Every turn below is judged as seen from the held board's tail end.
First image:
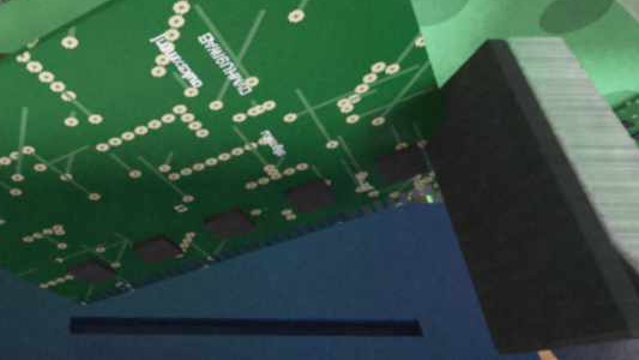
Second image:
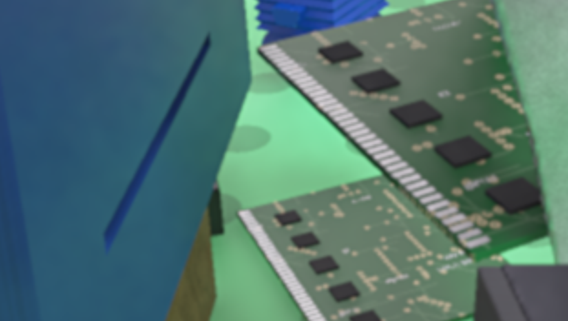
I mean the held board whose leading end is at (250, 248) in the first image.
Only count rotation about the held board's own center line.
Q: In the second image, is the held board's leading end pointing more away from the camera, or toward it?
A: toward
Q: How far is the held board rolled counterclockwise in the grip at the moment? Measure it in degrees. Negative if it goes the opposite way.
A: 5
